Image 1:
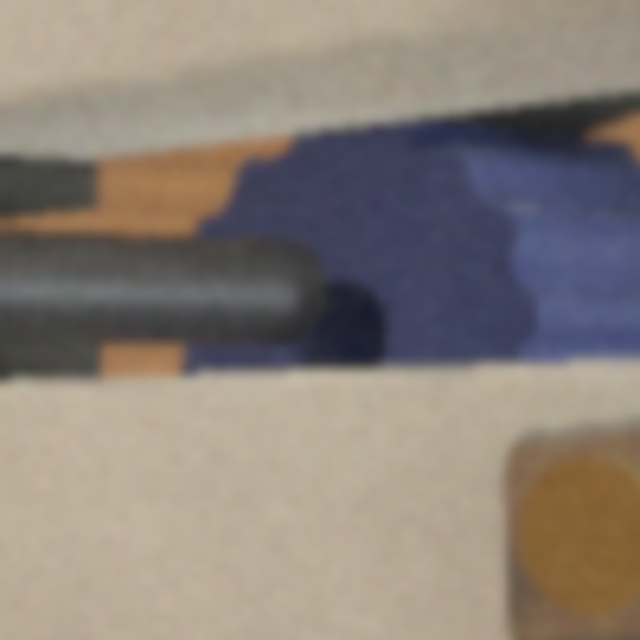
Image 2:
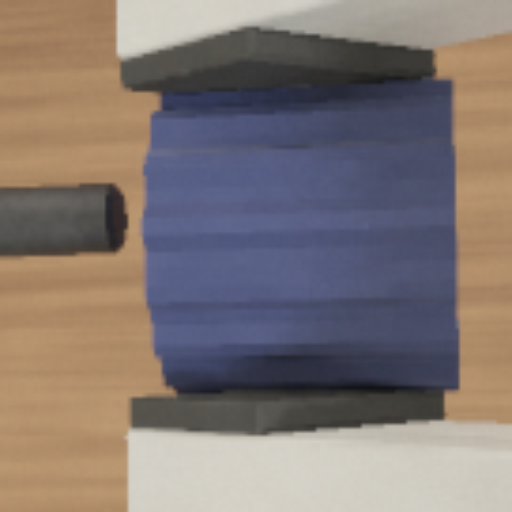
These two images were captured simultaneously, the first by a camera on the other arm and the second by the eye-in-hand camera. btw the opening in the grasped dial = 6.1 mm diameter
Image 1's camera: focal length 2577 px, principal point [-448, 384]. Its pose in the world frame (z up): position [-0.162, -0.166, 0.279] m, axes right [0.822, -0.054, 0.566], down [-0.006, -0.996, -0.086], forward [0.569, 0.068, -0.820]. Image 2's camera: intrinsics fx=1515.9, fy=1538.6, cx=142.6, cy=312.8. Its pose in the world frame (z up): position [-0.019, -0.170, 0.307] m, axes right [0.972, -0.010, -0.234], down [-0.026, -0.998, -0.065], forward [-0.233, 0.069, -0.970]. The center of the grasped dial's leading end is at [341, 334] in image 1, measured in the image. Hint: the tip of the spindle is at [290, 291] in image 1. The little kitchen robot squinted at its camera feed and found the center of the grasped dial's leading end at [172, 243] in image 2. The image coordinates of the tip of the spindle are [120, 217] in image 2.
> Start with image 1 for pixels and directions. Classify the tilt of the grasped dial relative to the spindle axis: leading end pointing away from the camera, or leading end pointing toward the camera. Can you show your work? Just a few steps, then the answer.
Leading end at [341, 334]
20 mm back along its center line: [550, 337]
If it were straight, that would be at [560, 335]
The difference has a component of 9.8 px away from the camera
At about 14.87 px/mm, that's 9.8 / 14.87 = 0.7 mm
Its rear end leans asin(0.7 / 20) = 2° that way, so its leading end points toward the camera
Final answer: Toward

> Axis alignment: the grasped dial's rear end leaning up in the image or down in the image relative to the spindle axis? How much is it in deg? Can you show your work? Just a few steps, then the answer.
Leading end at [341, 334]
20 mm back along its center line: [550, 337]
If it were straight, that would be at [560, 335]
The difference has a component of 2.1 px down in the image
At about 16.78 px/mm, that's 2.1 / 16.78 = 0.1 mm
Its rear end leans asin(0.1 / 20) = 0° that way
Final answer: 0°

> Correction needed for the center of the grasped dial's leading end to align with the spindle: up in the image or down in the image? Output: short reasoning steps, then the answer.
Leading end at [341, 334], spindle at [290, 291]
Gap along the axis ≈ 4.3 mm
Pushed straight on, it lands at [290, 333]
Its miss has a component of 41.7 px down in the image
Scale that way ≈ 18.47 px/mm
Offset = 41.7 / 18.47 = 2.3 mm
Final answer: Up
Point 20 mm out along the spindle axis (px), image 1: [516, 296]
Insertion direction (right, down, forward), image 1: [-0.82, 0.01, -0.57]
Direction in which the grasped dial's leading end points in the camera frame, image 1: [-0.81, 0.00, -0.59]
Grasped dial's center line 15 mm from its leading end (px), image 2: [357, 237]
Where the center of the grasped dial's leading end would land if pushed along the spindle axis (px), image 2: [121, 245]
